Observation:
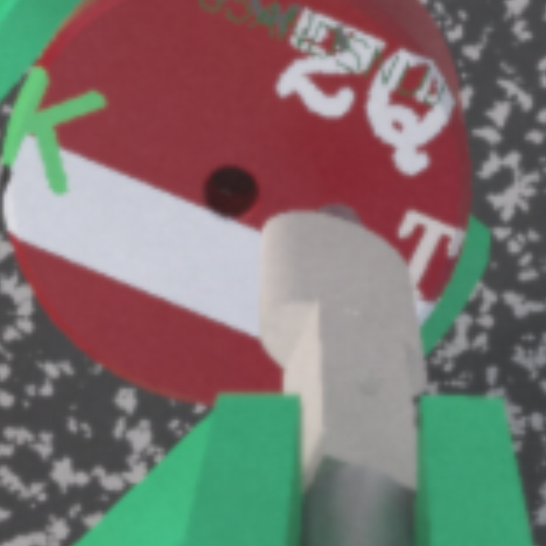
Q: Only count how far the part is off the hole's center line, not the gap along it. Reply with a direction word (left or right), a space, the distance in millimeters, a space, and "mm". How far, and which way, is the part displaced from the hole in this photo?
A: right 9 mm

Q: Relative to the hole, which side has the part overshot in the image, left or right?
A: Right

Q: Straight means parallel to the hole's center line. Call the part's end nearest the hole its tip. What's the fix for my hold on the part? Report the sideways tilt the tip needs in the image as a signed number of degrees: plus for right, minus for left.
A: 2°

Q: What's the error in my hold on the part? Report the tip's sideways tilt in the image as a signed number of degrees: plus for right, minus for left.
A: -2°
